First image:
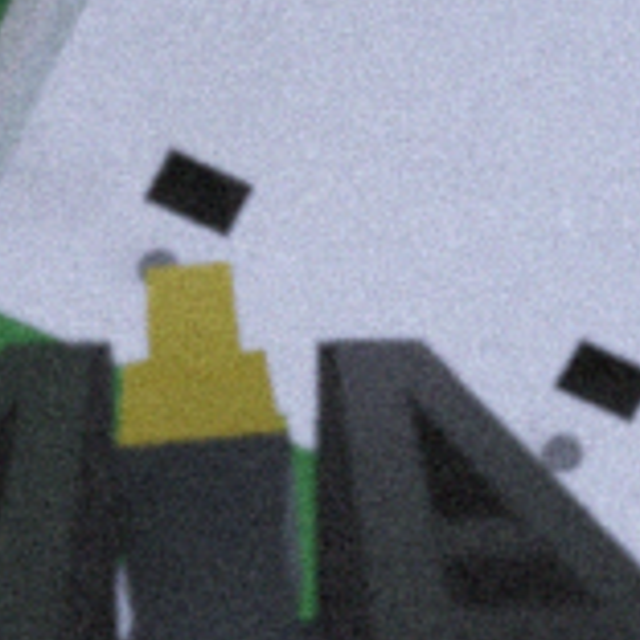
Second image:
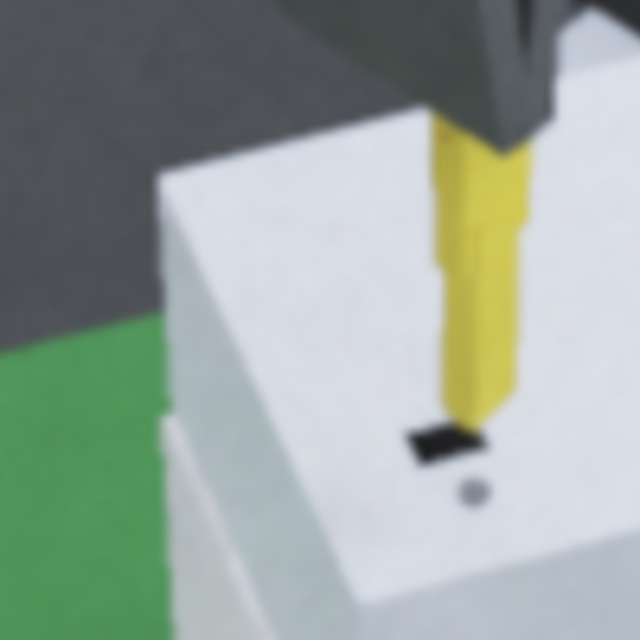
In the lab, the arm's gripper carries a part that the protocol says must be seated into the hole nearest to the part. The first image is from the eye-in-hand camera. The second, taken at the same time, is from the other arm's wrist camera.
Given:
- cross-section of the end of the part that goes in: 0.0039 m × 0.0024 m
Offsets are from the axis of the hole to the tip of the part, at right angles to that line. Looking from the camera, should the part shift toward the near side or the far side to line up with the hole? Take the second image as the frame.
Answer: Far side
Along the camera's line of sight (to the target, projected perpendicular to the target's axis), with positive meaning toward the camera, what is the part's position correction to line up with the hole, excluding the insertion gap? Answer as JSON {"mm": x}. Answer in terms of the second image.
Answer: {"mm": -2.1}
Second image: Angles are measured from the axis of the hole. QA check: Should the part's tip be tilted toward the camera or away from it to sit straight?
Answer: The tip should be tilted 3° away from the camera.
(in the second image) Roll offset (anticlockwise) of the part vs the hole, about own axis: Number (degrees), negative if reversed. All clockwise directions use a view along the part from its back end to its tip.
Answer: 31
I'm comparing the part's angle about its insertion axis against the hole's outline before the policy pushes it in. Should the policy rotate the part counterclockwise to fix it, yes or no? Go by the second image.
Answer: No.
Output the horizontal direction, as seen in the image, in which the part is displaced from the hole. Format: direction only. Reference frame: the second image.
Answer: right
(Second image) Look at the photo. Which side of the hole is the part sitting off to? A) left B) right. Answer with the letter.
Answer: B
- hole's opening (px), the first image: (198, 193)
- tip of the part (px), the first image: (189, 283)
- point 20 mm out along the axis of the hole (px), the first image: (198, 365)
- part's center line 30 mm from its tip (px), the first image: (211, 570)
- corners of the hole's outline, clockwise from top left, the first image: (170, 146), (255, 186), (227, 238), (142, 199)
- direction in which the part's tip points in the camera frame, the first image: [-0.03, -0.35, 0.94]
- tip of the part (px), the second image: (479, 408)
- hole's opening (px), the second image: (447, 441)
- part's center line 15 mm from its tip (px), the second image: (482, 195)
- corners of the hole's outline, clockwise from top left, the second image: (401, 432), (475, 412), (493, 449), (419, 469)
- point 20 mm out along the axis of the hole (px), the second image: (454, 174)
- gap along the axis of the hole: 4.8 mm
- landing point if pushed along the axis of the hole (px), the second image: (476, 469)
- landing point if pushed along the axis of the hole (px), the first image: (190, 245)
